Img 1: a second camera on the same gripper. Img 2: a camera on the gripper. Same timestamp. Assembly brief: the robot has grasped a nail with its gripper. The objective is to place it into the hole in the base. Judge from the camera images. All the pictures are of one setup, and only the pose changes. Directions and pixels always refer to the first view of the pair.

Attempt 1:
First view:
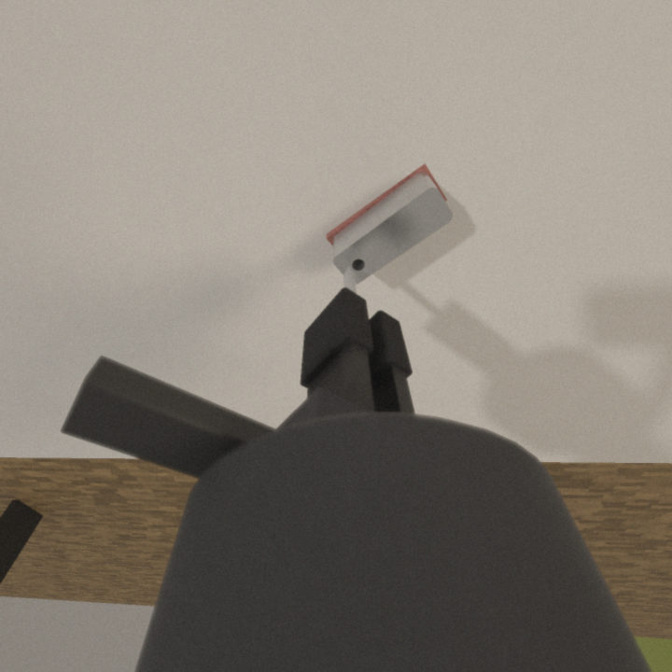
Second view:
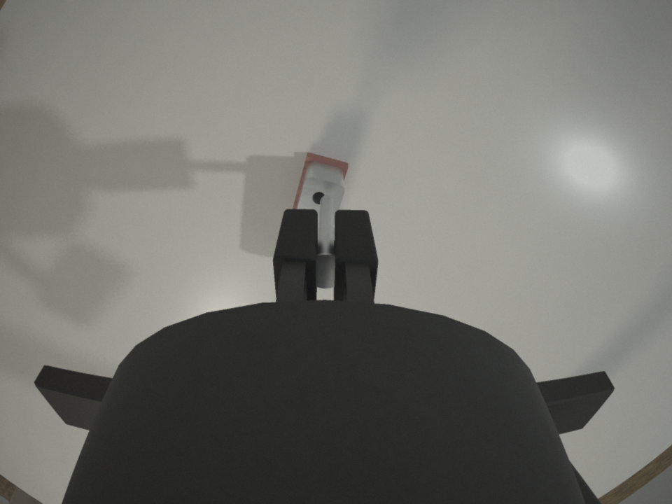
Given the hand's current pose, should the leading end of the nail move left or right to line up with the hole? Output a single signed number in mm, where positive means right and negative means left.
+4.3
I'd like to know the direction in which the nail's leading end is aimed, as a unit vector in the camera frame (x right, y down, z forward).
[0.01, -0.65, 0.76]
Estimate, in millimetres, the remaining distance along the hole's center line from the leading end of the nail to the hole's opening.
2.0 mm

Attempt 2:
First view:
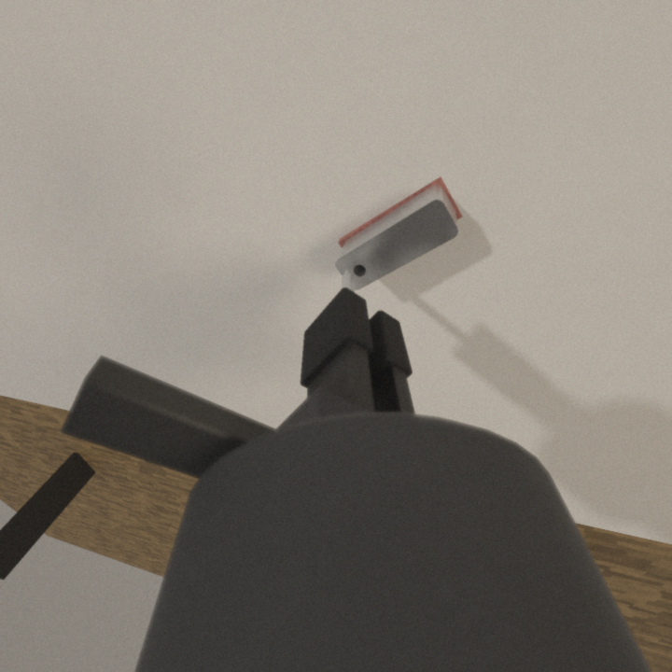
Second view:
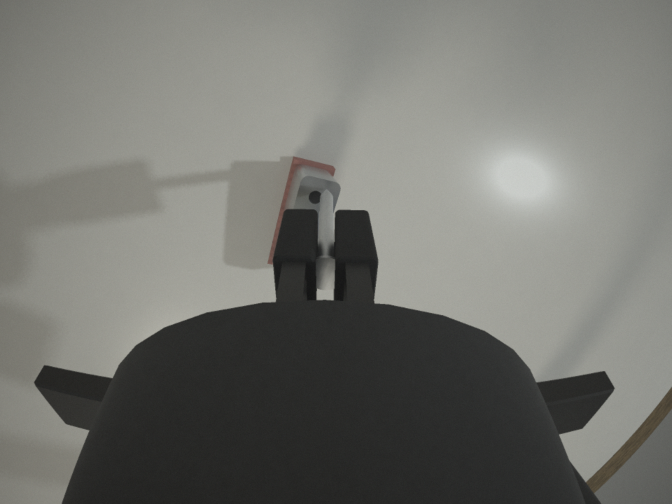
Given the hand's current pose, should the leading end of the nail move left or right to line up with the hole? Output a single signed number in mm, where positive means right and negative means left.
+5.5
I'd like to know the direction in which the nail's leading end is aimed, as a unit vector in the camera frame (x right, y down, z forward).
[-0.02, -0.62, 0.79]
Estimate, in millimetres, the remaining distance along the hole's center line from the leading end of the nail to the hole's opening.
1.3 mm

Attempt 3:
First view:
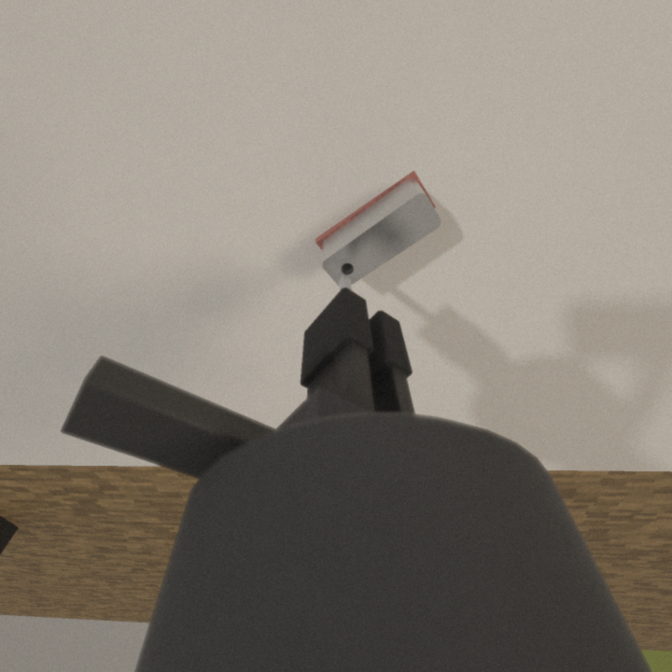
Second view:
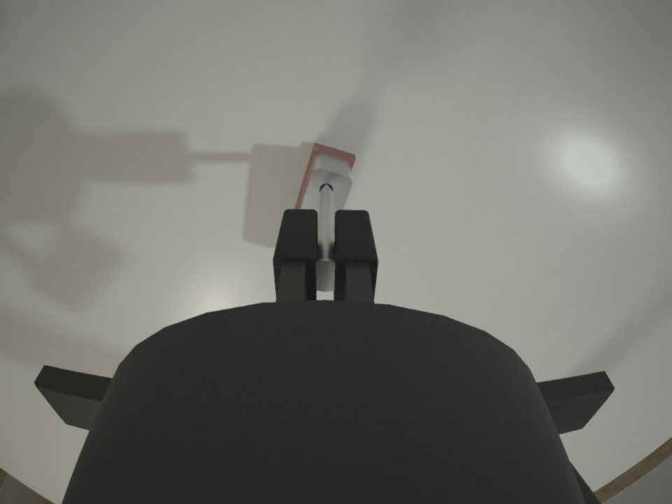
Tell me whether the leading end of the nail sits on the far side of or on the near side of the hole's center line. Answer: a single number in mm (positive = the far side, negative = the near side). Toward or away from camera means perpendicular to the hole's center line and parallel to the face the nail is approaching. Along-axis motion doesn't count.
+1.9
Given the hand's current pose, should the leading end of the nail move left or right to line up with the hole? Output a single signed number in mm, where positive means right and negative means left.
+1.9
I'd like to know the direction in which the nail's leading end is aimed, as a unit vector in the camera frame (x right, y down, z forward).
[-0.05, -0.58, 0.81]
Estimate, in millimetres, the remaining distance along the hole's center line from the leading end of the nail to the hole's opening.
1.2 mm

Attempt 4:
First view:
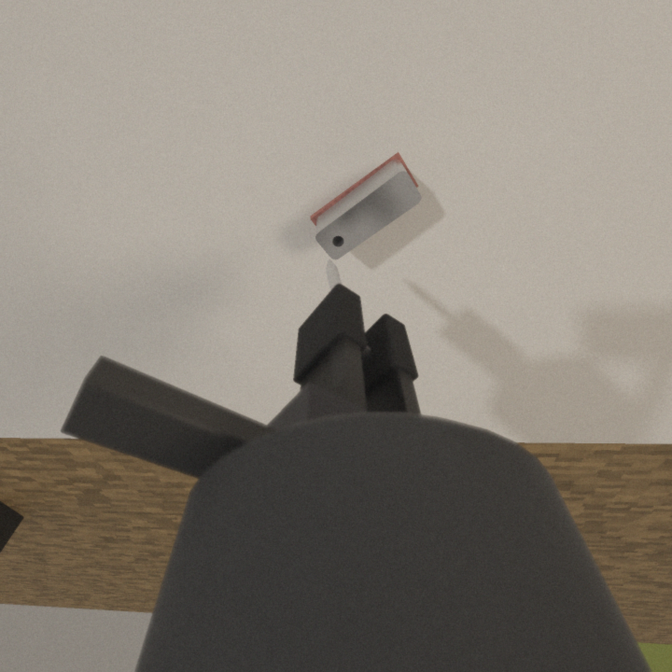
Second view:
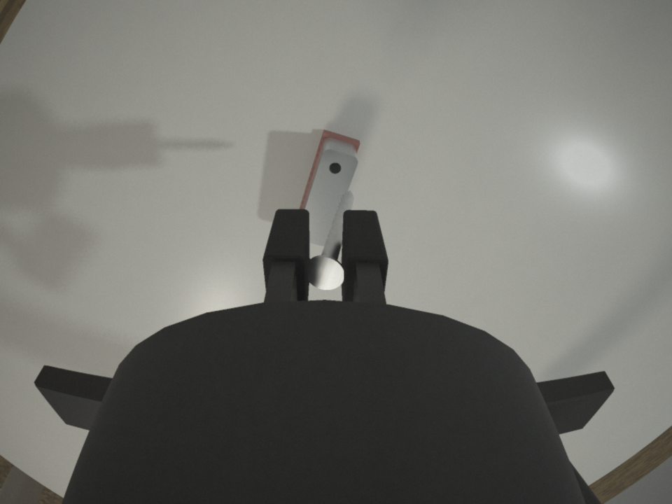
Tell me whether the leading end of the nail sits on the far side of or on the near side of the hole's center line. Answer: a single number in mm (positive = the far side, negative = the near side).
-3.8
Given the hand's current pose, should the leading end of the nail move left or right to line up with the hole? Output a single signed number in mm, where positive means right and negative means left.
+4.6
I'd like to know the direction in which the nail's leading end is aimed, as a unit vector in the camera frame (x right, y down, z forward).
[-0.15, -0.69, 0.71]
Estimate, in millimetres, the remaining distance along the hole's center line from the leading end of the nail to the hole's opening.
27.6 mm

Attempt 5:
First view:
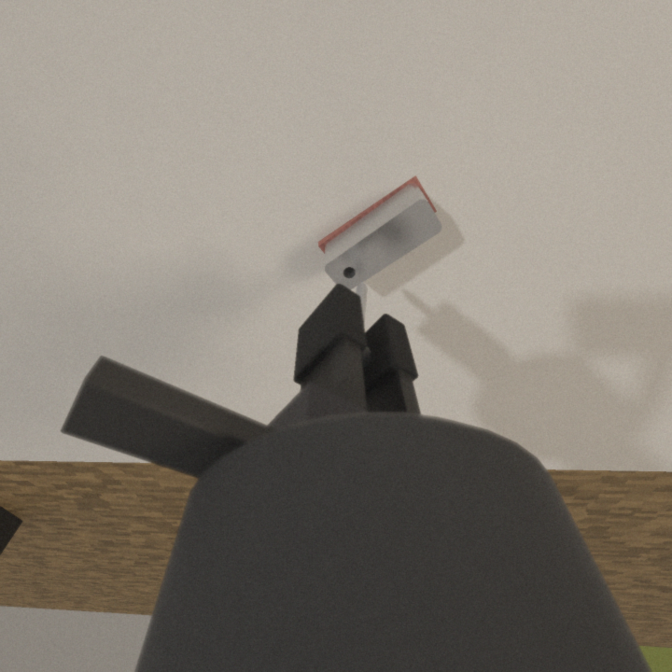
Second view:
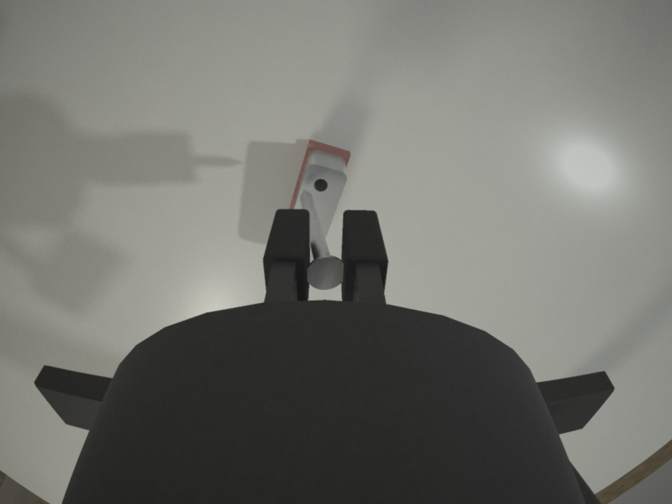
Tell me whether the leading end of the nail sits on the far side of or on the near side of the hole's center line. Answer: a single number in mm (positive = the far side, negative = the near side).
+4.1
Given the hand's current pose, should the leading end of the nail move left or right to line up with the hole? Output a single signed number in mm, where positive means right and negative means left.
-5.6
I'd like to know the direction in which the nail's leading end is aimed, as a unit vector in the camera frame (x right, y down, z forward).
[0.11, -0.53, 0.84]
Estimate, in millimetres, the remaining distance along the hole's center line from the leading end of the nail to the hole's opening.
3.0 mm
